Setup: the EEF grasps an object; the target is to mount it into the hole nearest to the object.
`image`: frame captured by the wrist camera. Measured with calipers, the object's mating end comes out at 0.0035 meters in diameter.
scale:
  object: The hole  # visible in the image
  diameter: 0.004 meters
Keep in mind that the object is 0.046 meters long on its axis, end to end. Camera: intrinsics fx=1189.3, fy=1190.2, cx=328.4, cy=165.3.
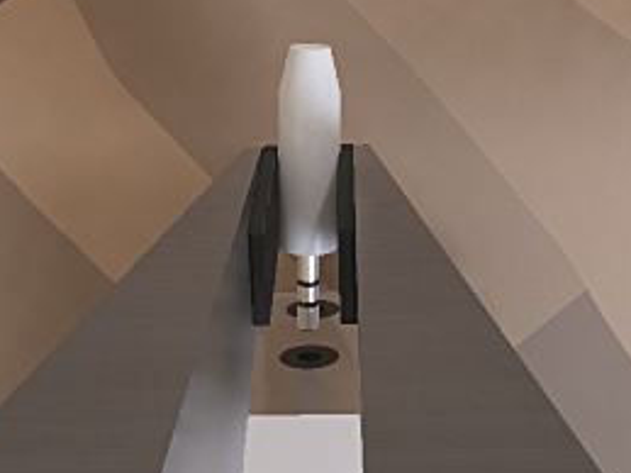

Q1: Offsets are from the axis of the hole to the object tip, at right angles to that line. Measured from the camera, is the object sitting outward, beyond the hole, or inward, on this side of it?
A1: Outward

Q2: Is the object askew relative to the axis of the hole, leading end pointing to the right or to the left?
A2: Left

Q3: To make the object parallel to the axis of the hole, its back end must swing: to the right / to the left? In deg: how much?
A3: 2° left

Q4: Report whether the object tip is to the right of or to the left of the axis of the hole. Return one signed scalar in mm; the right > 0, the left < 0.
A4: 0

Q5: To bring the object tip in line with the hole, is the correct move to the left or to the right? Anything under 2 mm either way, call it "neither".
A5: neither

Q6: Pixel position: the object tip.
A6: x=307, y=328

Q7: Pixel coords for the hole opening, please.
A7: x=309, y=356

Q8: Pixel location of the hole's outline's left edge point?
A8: x=296, y=357

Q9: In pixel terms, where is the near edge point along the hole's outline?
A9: x=309, y=361

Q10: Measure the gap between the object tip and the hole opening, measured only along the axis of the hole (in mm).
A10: 3

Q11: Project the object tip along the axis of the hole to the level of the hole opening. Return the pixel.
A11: x=308, y=346
